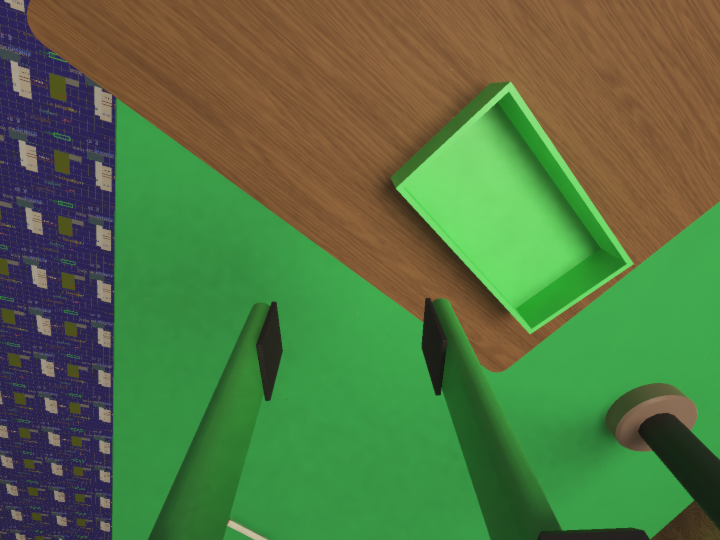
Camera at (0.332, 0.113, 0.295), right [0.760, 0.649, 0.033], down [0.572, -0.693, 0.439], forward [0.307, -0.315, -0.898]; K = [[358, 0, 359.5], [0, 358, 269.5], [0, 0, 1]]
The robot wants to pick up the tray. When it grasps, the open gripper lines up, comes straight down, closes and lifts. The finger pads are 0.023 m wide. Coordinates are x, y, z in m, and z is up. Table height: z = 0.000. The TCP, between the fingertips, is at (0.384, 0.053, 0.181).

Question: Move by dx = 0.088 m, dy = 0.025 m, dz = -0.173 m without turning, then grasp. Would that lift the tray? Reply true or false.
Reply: true

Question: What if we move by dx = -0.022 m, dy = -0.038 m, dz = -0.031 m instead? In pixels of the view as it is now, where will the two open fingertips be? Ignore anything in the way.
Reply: (207, 315) and (322, 313)

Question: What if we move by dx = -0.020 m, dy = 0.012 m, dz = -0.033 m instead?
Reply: (270, 242) and (395, 240)
